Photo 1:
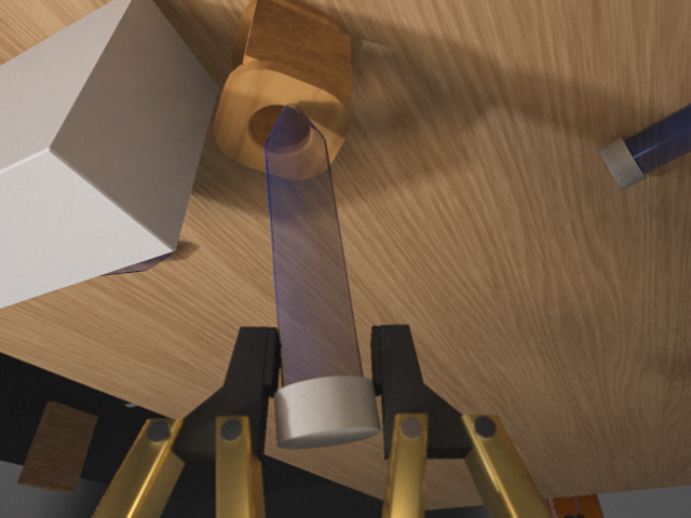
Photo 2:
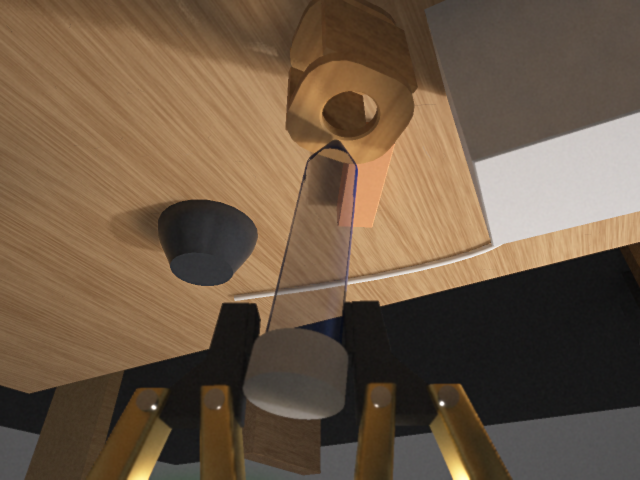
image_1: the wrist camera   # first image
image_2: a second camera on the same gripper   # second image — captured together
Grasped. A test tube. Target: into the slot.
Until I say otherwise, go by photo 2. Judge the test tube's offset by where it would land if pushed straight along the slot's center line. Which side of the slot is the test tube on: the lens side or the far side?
the far side
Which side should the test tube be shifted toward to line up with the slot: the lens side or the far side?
the lens side
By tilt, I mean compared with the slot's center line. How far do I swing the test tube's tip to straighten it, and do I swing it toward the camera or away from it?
8°, toward the camera
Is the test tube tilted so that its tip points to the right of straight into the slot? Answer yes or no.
yes
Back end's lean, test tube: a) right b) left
b
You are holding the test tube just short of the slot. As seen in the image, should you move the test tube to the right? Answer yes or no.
Yes
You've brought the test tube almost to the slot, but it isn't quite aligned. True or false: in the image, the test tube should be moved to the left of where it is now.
False
